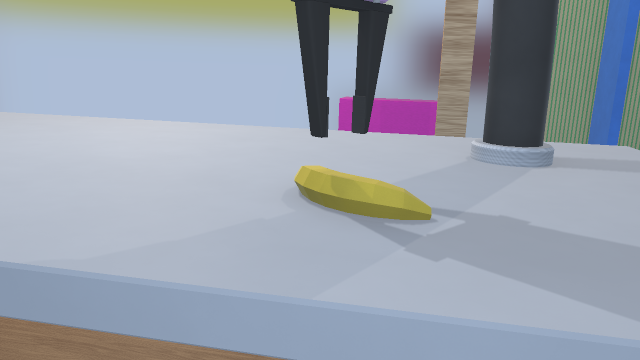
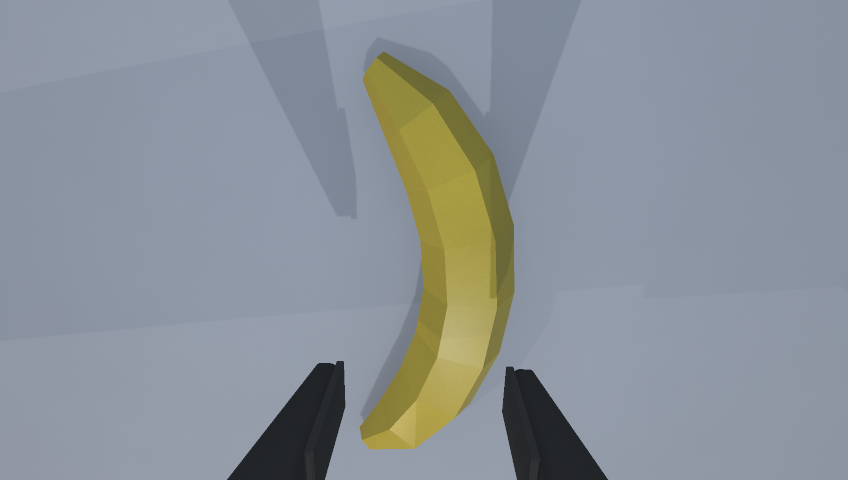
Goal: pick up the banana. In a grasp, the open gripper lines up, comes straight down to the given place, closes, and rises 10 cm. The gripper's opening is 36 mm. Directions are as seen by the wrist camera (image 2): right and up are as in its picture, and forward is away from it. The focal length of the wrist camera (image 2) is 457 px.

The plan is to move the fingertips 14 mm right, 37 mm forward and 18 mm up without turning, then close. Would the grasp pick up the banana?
Yes
